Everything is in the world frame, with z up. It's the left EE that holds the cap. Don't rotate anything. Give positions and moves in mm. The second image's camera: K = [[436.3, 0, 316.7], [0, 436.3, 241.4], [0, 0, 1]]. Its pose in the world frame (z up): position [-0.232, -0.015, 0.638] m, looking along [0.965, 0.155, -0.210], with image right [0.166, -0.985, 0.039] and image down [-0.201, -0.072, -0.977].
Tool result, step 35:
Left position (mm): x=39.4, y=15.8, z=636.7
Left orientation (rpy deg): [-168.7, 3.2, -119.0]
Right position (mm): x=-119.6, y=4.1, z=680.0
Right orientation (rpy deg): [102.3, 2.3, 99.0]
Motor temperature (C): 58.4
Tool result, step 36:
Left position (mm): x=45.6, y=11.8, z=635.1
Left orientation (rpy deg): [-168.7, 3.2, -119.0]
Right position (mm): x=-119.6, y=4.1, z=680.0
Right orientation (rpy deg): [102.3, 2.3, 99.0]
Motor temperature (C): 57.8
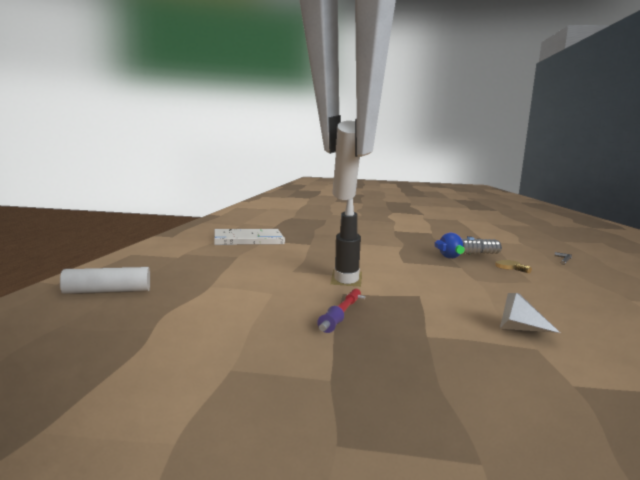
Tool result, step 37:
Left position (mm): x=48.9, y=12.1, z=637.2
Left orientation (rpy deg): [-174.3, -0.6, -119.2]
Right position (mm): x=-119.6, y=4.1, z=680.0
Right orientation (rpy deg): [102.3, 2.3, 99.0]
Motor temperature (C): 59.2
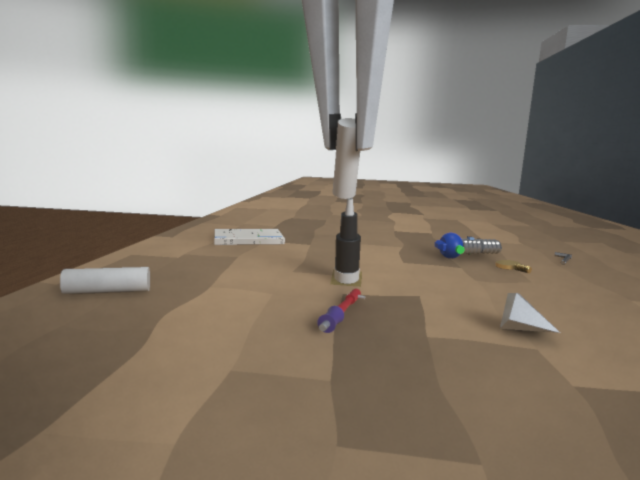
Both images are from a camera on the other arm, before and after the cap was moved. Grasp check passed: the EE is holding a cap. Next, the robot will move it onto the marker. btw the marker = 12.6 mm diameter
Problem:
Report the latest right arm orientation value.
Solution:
[102.3, 2.3, 99.0]
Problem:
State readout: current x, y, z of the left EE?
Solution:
x=48.9, y=12.1, z=637.2
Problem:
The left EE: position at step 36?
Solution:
x=45.6, y=11.8, z=635.1
